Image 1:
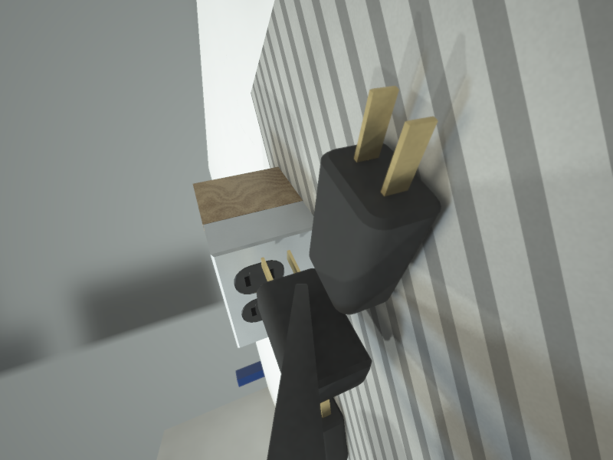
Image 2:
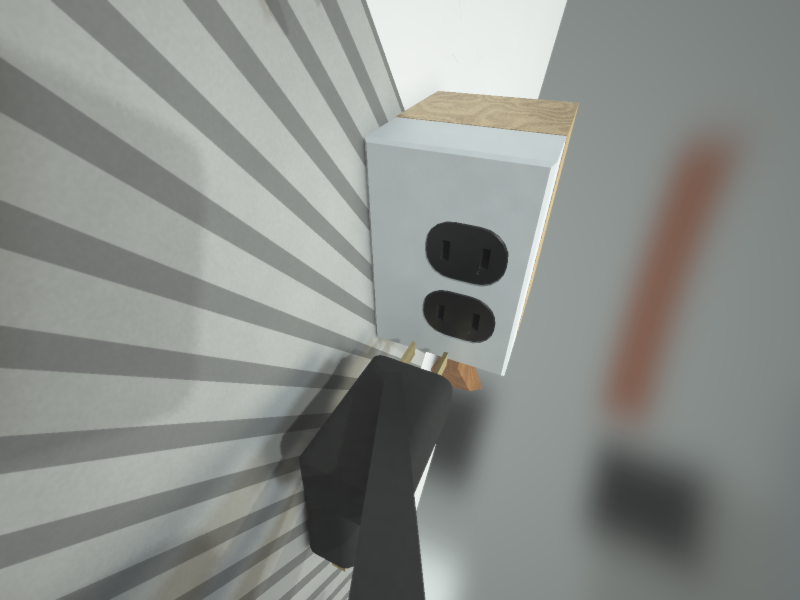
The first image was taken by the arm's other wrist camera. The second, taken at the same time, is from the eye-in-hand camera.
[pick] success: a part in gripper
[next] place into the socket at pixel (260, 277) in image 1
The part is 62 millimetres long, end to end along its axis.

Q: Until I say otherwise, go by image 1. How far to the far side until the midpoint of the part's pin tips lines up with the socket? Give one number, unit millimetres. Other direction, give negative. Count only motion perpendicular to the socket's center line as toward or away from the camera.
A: 14.4
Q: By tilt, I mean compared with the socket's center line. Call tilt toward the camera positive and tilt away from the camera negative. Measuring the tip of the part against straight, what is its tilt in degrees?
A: +5°
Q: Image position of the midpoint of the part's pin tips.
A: (275,257)
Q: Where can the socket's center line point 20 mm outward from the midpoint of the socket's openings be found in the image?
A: (272,308)
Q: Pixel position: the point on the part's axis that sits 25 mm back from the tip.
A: (294,300)
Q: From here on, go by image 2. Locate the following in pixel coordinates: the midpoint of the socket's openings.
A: (457,317)
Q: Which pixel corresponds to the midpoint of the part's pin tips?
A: (429,352)
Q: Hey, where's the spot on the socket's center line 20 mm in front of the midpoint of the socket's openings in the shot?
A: (438,356)
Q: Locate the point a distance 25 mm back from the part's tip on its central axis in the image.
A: (403,399)
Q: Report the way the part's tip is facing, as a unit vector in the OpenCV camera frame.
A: [0.40, -0.50, 0.77]
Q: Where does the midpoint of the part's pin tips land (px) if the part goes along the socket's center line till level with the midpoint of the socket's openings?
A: (434,343)
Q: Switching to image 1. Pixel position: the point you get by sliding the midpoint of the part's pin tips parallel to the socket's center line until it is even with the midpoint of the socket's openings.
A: (272,250)
